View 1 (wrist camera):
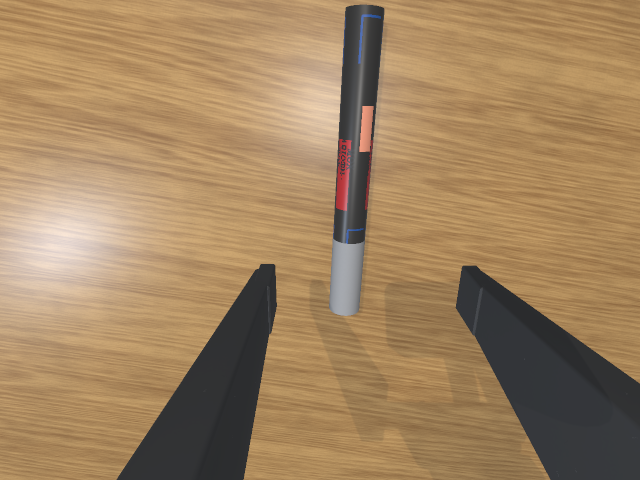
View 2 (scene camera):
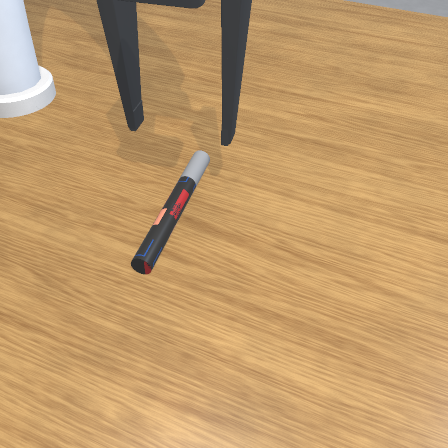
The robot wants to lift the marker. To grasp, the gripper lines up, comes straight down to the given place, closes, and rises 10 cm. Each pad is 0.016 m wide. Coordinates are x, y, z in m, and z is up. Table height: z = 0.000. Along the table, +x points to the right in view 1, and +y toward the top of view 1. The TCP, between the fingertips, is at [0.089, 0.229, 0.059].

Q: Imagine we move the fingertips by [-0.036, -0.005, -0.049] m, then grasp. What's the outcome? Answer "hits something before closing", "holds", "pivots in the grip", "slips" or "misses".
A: hits something before closing

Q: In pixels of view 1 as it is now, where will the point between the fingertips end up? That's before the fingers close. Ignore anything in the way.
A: [284, 249]

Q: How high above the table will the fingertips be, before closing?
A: 0.010 m
